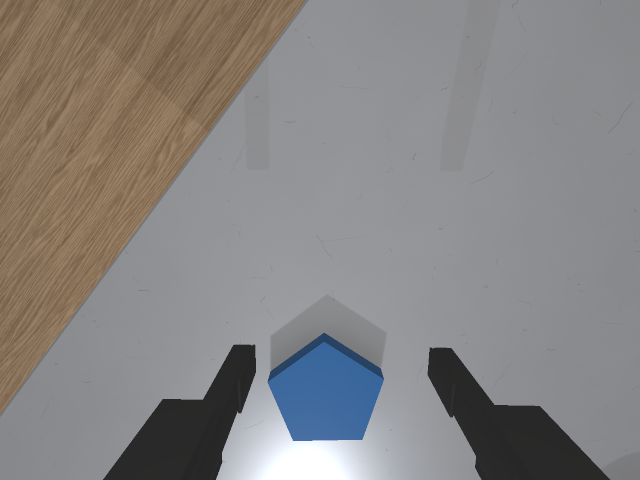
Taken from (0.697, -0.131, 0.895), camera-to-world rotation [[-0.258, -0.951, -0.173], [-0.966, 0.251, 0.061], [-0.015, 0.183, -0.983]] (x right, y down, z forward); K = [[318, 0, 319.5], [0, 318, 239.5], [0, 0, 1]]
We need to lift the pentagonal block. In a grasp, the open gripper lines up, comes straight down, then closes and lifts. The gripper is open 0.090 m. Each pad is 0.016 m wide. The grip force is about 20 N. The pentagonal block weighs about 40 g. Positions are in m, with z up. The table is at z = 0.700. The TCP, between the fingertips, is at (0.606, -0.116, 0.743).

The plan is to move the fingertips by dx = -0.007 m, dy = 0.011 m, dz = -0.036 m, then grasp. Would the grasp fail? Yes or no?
Yes
